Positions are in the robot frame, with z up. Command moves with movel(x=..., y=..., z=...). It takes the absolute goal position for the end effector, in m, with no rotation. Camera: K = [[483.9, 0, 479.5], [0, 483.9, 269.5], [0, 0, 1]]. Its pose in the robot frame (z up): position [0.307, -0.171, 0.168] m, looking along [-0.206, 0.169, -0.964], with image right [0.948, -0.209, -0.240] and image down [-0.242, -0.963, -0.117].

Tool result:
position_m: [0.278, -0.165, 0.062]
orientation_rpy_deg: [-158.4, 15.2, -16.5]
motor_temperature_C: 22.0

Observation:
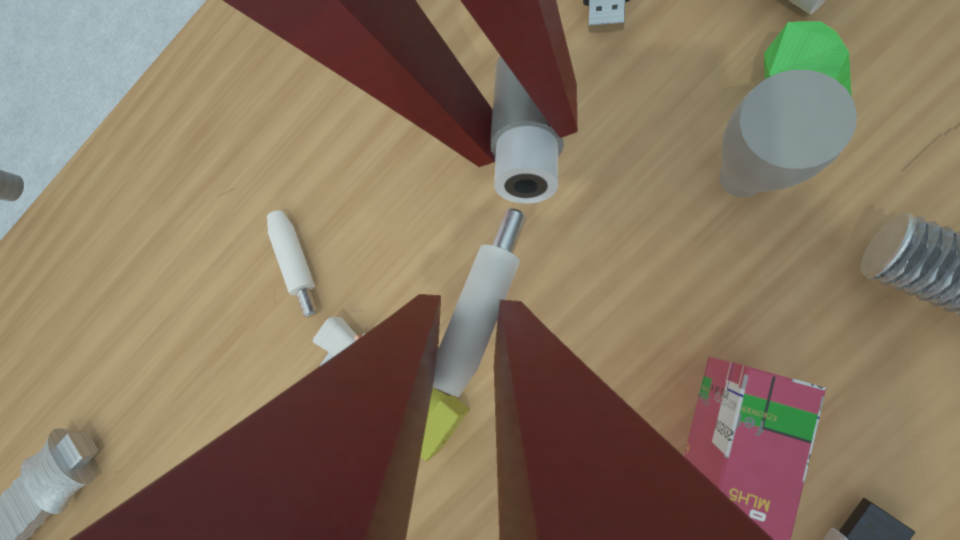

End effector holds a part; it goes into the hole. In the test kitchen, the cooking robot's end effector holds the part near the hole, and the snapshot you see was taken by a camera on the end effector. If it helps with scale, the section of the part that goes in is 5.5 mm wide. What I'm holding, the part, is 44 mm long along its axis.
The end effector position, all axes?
[0.278, -0.165, 0.062]

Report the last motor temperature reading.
22.0 C

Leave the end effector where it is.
movel(x=0.278, y=-0.165, z=0.062)
